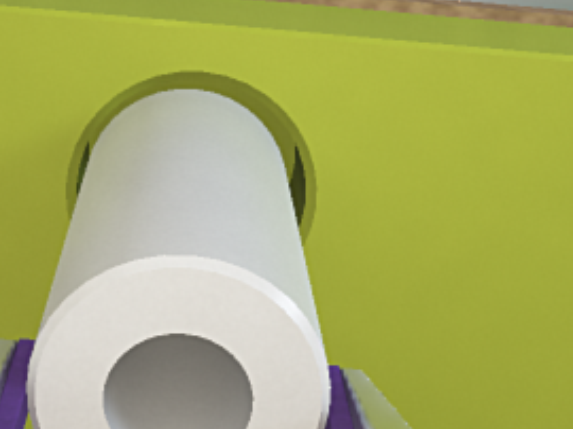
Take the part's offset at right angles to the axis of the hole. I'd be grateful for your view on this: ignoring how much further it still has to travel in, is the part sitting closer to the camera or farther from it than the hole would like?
closer
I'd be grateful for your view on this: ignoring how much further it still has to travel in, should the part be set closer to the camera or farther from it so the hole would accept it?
farther
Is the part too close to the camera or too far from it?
Too close
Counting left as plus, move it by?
-0.9 mm
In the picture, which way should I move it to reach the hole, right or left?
right
